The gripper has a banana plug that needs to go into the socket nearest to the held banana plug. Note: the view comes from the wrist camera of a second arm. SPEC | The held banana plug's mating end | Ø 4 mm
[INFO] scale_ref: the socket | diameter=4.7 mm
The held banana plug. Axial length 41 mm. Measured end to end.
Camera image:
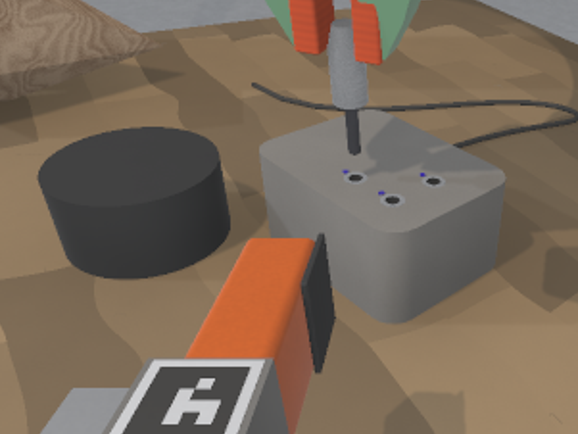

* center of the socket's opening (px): (355, 178)
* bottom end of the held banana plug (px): (354, 152)
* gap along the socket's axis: 9.1 mm
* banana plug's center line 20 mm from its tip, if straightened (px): (352, 92)
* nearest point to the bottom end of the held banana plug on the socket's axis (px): (354, 152)
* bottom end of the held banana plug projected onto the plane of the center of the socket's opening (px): (355, 178)

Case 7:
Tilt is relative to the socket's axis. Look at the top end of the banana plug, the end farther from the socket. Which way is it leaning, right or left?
Left

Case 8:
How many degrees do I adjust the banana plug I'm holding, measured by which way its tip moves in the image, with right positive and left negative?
-2°

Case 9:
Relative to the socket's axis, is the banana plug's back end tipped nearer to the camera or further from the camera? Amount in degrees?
4 degrees nearer

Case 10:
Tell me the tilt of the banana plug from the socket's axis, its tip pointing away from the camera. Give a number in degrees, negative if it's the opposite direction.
4
